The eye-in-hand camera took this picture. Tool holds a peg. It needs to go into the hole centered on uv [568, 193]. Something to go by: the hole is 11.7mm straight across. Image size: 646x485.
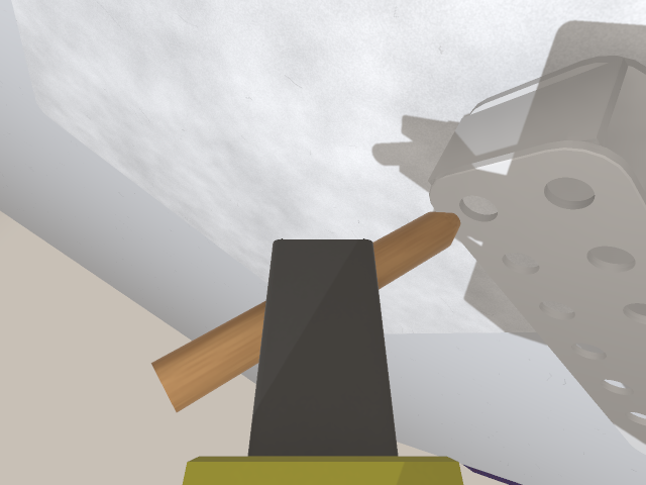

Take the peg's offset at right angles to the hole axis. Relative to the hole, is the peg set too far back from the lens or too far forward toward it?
Too far back from the lens, 3.3 mm.
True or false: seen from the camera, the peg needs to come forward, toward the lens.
True
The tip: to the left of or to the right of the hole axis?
left
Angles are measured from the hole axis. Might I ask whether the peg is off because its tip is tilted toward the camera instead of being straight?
No
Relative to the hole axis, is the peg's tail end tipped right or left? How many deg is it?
24° left
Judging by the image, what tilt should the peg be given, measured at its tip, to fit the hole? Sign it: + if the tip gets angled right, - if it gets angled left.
-24°
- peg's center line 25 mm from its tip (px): x=382, y=261
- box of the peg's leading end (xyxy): [446, 212, 460, 228]
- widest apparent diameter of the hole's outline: 51 px
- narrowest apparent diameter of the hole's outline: 31 px
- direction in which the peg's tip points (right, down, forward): [0.81, -0.41, 0.43]
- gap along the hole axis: 17.7 mm
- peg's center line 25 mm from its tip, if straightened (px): x=415, y=298
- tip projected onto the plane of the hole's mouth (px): x=476, y=173
